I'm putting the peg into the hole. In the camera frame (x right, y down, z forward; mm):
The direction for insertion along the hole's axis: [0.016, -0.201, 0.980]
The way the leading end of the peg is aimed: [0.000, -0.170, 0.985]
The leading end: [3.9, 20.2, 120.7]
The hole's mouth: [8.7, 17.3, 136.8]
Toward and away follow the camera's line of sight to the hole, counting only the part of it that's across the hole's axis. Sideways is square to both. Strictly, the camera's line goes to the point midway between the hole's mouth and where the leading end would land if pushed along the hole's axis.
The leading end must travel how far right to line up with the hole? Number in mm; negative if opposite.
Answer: 4.4
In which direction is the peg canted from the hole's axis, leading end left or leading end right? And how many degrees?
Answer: left, 1.1 degrees
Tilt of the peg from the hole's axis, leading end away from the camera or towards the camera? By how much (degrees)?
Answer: away, 1.7 degrees
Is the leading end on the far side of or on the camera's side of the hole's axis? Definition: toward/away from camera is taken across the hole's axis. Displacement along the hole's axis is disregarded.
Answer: camera's side
